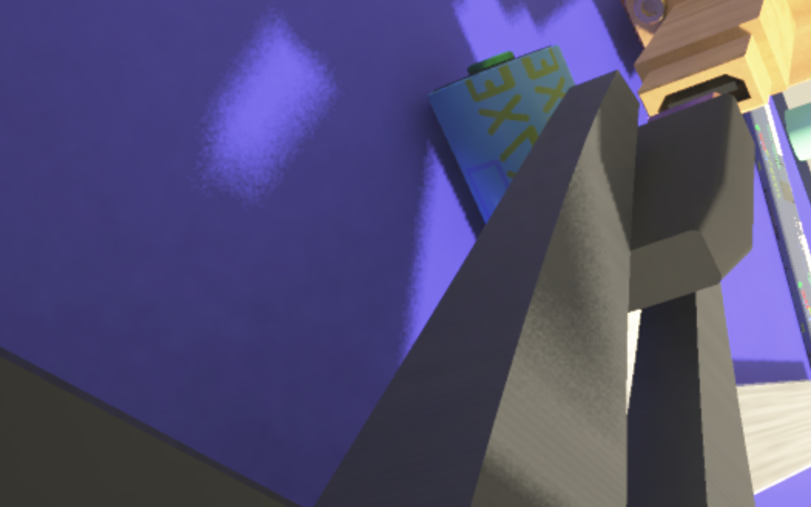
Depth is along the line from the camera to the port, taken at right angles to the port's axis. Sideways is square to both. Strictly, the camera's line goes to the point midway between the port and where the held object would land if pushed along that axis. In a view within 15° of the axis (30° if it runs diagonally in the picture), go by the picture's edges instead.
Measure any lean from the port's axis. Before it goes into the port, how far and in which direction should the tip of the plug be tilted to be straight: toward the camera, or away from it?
3° toward the camera
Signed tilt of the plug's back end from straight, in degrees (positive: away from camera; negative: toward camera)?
-3°
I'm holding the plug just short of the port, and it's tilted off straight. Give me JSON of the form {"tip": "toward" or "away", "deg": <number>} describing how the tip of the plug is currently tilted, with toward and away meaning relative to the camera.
{"tip": "away", "deg": 3}
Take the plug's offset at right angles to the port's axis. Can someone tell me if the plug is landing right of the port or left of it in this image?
It's landing left of it.
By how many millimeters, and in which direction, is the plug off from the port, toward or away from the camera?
0.8 mm toward the camera
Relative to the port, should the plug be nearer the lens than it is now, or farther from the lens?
Farther
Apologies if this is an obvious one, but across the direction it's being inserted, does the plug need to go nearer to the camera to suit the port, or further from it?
further
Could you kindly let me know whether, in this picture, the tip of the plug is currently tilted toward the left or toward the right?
The tip is tilted toward the left.
